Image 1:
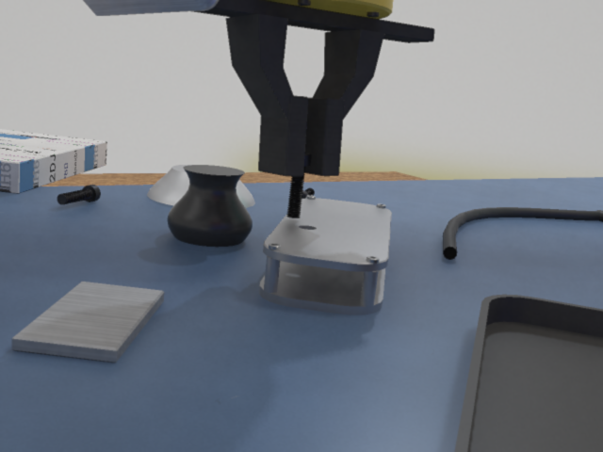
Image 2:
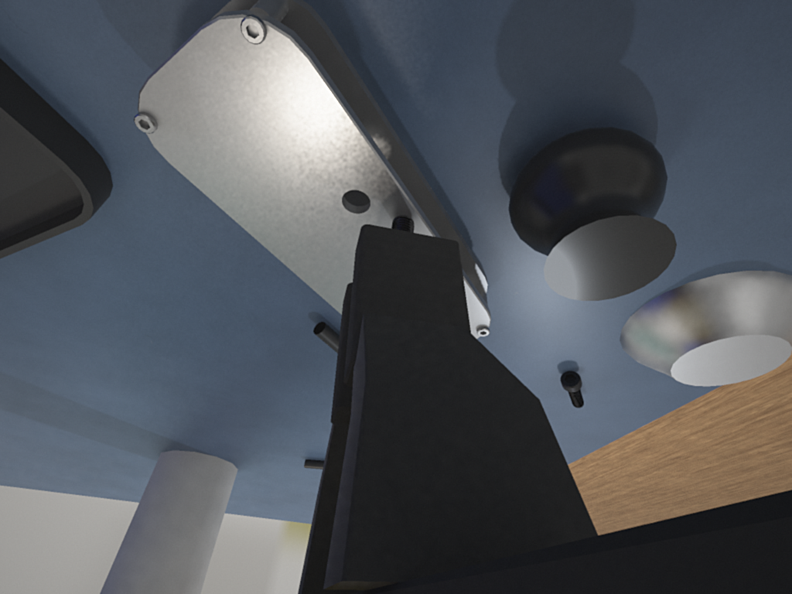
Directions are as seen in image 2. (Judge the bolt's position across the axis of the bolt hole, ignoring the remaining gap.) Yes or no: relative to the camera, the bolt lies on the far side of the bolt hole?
Yes
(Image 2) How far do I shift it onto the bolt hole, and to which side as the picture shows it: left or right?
13.0 mm to the left
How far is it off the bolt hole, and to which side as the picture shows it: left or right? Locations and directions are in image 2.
13.0 mm to the right
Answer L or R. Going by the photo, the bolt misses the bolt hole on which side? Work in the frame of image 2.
R
